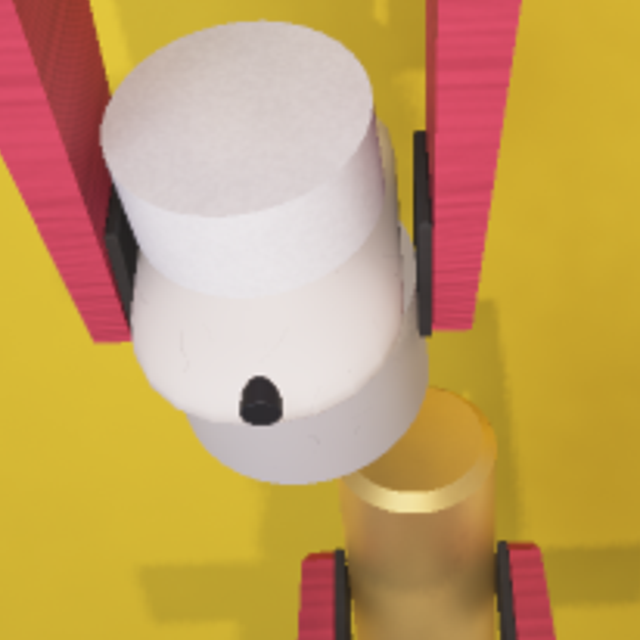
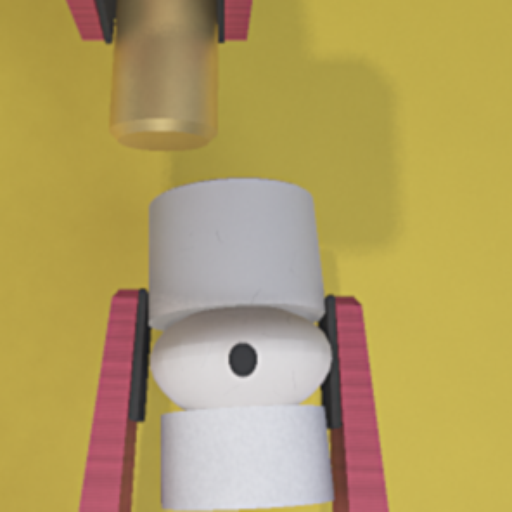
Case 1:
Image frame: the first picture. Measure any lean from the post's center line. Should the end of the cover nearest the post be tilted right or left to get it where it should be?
left
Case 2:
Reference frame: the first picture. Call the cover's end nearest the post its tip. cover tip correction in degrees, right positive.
-3.4
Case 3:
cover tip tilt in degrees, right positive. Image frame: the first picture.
3.4
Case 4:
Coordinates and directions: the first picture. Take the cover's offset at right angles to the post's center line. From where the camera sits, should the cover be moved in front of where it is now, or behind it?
in front
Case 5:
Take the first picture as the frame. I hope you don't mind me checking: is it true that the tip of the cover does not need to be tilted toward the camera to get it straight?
No
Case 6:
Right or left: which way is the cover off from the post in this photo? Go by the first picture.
It's off to the left.
